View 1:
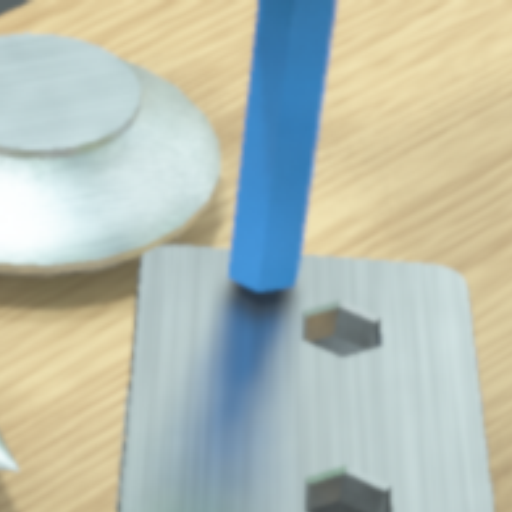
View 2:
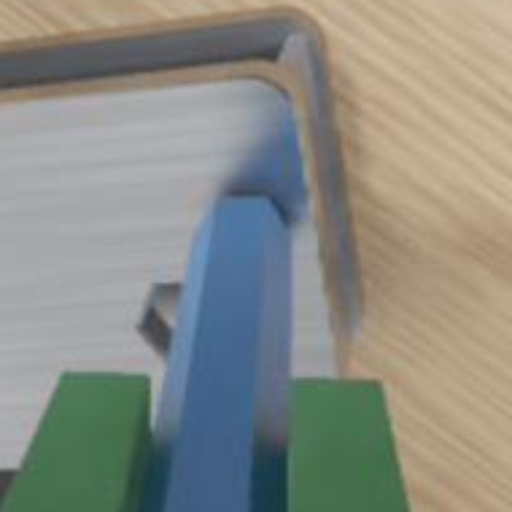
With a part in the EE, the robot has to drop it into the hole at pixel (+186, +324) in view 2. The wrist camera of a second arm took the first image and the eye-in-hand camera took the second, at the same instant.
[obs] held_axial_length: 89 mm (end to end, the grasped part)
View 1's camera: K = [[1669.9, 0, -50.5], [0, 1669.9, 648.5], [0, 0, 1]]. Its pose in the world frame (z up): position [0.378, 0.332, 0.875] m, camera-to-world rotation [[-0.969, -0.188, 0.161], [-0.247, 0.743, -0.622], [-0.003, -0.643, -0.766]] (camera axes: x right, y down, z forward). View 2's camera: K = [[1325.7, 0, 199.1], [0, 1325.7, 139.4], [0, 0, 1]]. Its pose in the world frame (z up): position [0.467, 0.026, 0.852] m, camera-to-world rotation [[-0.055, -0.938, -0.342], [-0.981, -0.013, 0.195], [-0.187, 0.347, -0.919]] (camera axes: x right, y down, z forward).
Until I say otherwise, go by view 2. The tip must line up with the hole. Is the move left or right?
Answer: Left
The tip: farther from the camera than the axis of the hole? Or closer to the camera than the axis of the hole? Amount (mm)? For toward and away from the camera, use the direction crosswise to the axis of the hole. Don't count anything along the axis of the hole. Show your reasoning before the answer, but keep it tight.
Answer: View 2: tip at [242, 237], hole at [186, 324]
View 1: tip at [264, 272], hole at [341, 328]
Let g be the gap along the axis, d the offset away from view 2's camera, and s the offset to the right in view 2
s ≈ 3.0 mm
In view 2 it looks -15.2 mm out along the axis: 0.51 g + 0.86 d - 0.01 s = -15.2
In view 1 it looks 7.9 mm out along the axis: 0.79 g - 0.21 d + 0.58 s = 7.9
Solving: g = 2.7 mm, d = -19.2 mm
Answer: Closer, 19.2 mm
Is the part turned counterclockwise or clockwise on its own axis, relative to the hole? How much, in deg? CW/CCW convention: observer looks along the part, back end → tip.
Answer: Clockwise, 9 deg
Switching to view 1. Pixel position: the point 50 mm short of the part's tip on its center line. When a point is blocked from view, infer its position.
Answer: [295, 19]
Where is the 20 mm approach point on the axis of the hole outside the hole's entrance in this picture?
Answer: [360, 242]
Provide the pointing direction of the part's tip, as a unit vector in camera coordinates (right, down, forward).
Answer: [0.02, 0.74, 0.68]
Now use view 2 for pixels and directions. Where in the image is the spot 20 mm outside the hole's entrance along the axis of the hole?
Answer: [159, 389]
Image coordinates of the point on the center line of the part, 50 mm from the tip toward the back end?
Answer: [225, 400]
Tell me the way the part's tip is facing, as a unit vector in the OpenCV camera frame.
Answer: [0.07, -0.30, 0.95]
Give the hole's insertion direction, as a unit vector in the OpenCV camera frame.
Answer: [0.19, -0.35, 0.92]
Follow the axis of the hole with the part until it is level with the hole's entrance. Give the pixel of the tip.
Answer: [245, 230]
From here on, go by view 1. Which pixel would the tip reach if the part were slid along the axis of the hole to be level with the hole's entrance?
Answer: [262, 283]
